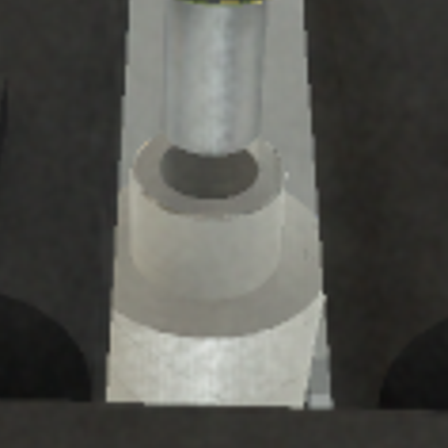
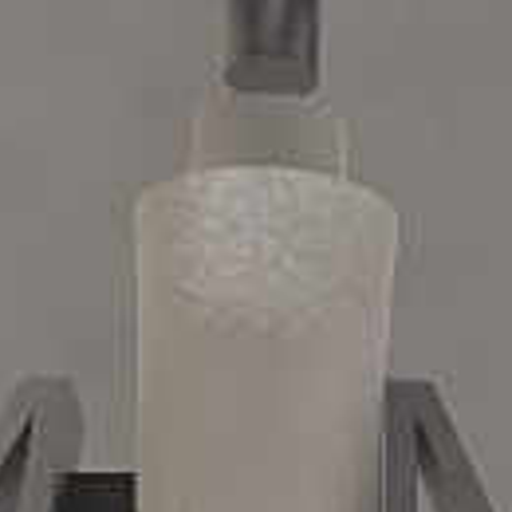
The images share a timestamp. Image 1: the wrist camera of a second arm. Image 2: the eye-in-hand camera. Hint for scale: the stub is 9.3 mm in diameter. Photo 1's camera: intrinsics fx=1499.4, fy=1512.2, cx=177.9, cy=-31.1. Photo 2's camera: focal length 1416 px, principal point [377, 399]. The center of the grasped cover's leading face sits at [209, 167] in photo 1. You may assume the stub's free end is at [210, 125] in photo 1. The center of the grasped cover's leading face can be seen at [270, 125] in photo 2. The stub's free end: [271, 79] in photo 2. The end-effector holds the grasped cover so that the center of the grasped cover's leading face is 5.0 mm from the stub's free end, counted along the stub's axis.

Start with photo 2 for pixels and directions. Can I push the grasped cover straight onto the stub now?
Yes. It's lined up and straight, so slide it straight on.
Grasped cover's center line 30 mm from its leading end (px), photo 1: [198, 395]
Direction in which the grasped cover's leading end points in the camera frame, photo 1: [0.03, -0.86, -0.50]
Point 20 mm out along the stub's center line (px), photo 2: [266, 271]
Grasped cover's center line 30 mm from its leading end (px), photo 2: [260, 425]
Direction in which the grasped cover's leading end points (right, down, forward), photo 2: [0.01, -0.97, 0.26]
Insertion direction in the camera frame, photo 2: [0.01, -0.97, 0.26]
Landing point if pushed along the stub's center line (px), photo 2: [271, 79]
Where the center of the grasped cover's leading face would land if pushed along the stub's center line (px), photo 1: [210, 125]
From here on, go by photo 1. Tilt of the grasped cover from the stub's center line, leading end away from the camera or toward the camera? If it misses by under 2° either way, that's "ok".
ok
